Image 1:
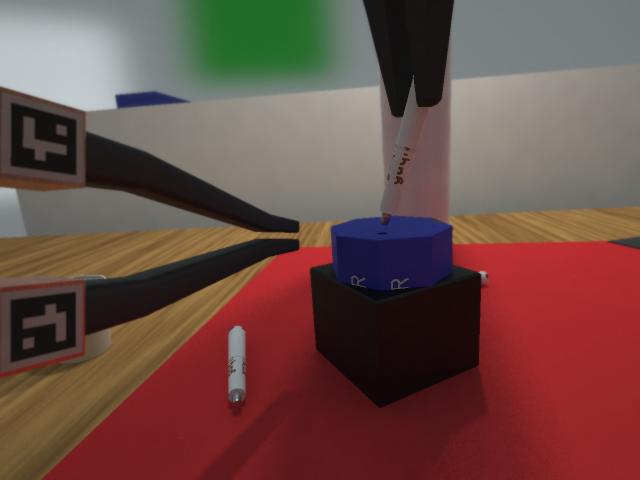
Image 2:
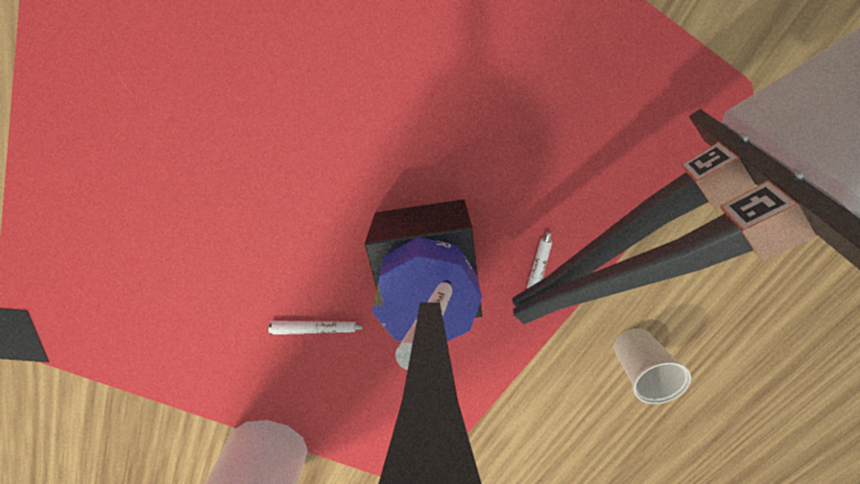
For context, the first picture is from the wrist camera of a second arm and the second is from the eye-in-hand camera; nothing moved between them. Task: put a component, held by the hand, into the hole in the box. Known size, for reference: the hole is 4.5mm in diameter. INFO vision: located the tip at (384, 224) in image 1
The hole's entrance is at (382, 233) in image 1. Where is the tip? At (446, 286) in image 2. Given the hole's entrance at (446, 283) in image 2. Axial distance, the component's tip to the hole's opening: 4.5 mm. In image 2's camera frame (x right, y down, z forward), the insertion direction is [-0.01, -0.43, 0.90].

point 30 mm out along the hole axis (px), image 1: (380, 166)
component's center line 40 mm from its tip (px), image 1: (409, 134)
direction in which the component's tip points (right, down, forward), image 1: [-0.21, 0.92, 0.34]
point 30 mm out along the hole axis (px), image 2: (449, 319)
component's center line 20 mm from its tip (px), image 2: (439, 300)
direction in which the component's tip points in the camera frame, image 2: [0.21, -0.23, 0.95]
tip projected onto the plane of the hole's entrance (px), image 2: (446, 281)
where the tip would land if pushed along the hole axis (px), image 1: (384, 233)

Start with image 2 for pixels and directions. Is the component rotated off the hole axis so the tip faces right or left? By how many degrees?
right, 12°

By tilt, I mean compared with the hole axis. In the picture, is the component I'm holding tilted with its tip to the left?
No

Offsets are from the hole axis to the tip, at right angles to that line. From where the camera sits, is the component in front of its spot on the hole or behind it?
in front

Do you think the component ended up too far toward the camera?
Yes

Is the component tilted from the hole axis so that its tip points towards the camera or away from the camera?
away

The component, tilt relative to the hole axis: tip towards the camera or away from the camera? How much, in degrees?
away, 13°

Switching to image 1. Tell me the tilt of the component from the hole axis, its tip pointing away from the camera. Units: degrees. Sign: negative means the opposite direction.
5

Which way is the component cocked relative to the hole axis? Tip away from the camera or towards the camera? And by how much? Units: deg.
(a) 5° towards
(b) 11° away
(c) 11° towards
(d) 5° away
d

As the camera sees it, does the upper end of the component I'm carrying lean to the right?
Yes

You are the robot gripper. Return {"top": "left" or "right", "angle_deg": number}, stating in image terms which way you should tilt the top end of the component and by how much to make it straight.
{"top": "left", "angle_deg": 17}
